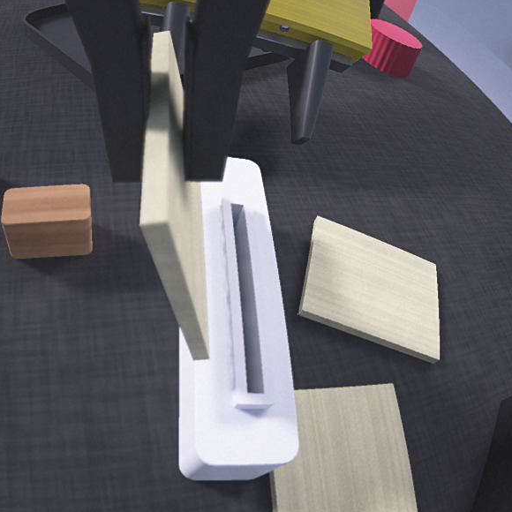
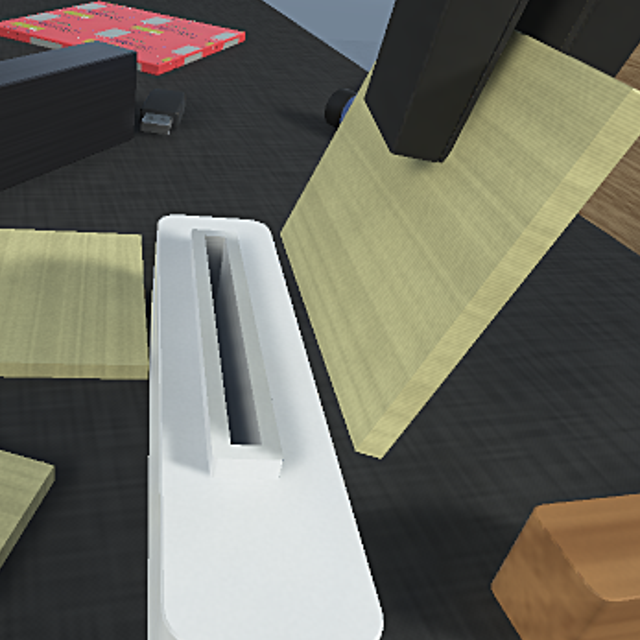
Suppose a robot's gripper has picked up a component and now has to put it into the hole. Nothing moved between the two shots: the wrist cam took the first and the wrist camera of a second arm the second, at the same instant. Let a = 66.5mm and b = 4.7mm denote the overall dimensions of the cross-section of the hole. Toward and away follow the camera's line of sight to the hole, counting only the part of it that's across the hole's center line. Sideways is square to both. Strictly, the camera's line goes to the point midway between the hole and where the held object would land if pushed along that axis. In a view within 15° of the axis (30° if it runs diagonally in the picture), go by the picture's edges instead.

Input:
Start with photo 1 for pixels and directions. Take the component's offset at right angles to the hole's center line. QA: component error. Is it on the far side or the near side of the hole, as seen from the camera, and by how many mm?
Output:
Far side, 0.9 mm

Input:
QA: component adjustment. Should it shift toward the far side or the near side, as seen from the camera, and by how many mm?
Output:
Near side, 0.9 mm

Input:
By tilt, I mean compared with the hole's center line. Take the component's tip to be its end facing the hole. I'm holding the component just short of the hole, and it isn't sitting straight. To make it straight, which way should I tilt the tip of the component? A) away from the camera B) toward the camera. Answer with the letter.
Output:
B

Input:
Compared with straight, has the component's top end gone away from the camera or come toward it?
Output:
Toward

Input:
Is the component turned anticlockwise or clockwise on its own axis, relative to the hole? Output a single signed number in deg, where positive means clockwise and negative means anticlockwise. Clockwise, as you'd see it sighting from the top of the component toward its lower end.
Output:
-0.4

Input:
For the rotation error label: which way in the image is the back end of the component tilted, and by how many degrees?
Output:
Left, 16.5°

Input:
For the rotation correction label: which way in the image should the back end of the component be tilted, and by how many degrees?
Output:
Right, 16.5°
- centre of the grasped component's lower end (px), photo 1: [197, 253]
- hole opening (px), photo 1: [246, 285]
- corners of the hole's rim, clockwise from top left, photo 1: [230, 203], [243, 204], [264, 393], [247, 393]
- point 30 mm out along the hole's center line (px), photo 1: [278, 218]
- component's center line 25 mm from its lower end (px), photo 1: [183, 194]
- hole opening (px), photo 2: [227, 319]
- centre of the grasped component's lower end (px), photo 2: [319, 322]
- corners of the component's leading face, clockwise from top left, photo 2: [279, 234], [296, 240], [380, 459], [354, 452]
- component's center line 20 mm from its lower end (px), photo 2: [379, 228]
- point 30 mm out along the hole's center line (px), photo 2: [250, 167]
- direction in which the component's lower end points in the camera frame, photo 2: [-0.40, 0.76, 0.51]
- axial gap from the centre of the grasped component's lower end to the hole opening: 4.8 mm
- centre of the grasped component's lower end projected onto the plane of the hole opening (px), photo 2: [314, 344]
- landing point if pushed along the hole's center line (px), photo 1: [195, 263]
